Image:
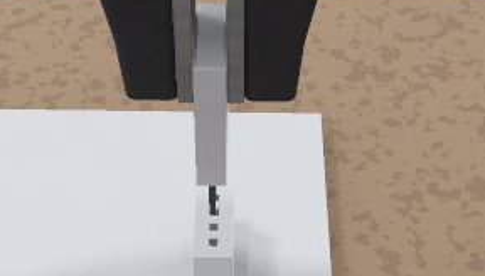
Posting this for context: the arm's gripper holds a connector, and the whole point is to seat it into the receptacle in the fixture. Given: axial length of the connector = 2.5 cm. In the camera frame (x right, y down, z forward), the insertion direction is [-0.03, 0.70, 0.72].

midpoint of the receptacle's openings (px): (214, 219)
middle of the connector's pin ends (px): (213, 188)
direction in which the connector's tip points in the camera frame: [-0.03, 0.69, 0.72]
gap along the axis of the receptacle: 6 mm
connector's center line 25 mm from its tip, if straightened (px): (210, 35)
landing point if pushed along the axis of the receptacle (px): (214, 219)
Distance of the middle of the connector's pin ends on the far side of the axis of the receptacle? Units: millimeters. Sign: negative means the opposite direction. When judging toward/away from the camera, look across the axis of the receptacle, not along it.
0
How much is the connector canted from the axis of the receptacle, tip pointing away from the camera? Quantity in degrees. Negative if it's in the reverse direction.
+0.5
